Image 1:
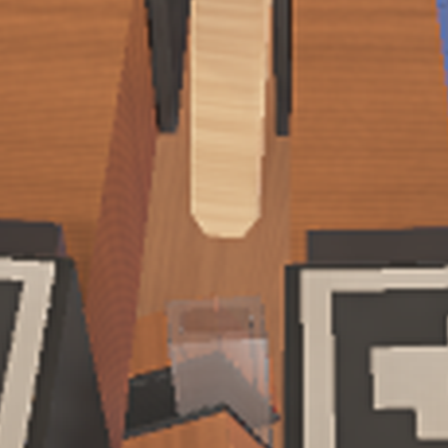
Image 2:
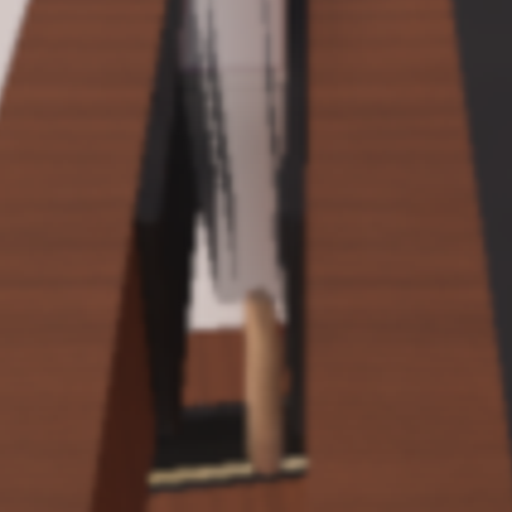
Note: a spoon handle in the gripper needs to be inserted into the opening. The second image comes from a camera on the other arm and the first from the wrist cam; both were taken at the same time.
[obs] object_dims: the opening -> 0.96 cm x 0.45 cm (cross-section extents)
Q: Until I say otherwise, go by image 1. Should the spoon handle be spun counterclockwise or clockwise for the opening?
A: Counterclockwise
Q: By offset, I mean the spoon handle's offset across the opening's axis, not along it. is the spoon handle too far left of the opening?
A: no
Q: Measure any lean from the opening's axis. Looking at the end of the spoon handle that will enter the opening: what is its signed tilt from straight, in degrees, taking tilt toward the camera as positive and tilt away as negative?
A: -2.4°
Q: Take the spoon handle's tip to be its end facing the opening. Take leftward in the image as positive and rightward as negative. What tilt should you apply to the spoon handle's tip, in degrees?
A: -3.2°
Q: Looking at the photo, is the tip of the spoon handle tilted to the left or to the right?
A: To the left.
